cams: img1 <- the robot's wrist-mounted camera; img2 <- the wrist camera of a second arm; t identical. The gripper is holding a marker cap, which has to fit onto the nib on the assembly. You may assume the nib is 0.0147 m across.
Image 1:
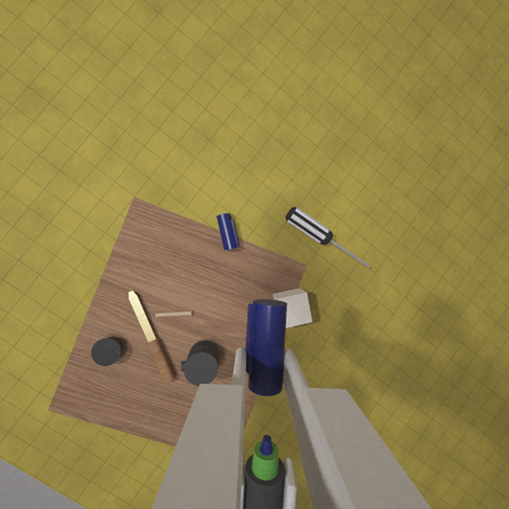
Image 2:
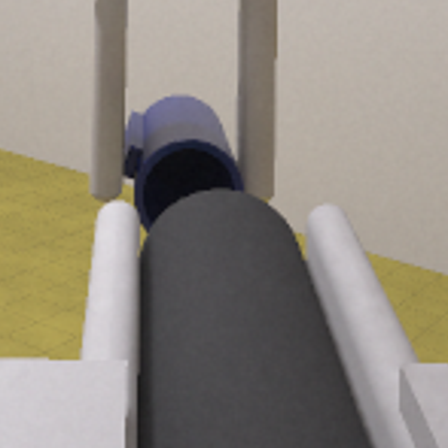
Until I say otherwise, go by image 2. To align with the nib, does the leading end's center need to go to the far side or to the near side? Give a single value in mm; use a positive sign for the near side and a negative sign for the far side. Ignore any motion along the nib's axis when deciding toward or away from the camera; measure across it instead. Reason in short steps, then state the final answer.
Image 2: leading end at (189, 195), nib at (212, 221)
Image 1: leading end at (265, 387), nib at (267, 438)
Let g be the gap along the axis, d the offset away from image 2's camera, and s the offset to the right in image 2
s ≈ -3.1 mm
In image 2 it looks 4.8 mm out along the axis: 0.36 g - 0.93 d - 0.02 s = 4.8
In image 1 it looks 22.8 mm out along the axis: 0.77 g + 0.64 d - 0.03 s = 22.8
Solving: g = 25.5 mm, d = 4.8 mm
Final answer: +4.8

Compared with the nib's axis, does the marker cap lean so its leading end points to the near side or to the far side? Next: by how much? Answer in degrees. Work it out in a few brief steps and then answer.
Leading end at (189, 195)
30 mm back along its center line: (182, 157)
If it were straight, that would be at (183, 143)
The difference has a component of 13.7 px to the far side
At about 4.96 px/mm, that's 13.7 / 4.96 = 2.8 mm
Its tail end leans asin(2.8 / 30) = 5° that way, so its leading end points to the near side
Final answer: near side, 5°

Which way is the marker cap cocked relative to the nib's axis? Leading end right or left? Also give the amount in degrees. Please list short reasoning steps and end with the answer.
Leading end at (189, 195)
30 mm back along its center line: (182, 157)
If it were straight, that would be at (183, 143)
The difference has a component of 2.5 px left
At about 5.02 px/mm, that's 2.5 / 5.02 = 0.5 mm
Its tail end leans asin(0.5 / 30) = 1° that way, so its leading end points right
Final answer: right, 1°

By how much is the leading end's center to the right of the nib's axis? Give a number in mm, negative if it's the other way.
-3.1

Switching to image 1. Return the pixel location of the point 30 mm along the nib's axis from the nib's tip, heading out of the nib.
(270, 385)

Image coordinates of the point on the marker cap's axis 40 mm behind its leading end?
(269, 315)

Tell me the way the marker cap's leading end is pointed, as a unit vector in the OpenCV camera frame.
[-0.06, 1.00, -0.01]

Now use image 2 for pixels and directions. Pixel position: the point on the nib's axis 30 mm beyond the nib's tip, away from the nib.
(202, 158)

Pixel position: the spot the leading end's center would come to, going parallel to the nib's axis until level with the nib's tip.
(196, 255)

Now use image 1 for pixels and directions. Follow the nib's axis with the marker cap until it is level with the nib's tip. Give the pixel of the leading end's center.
(262, 430)
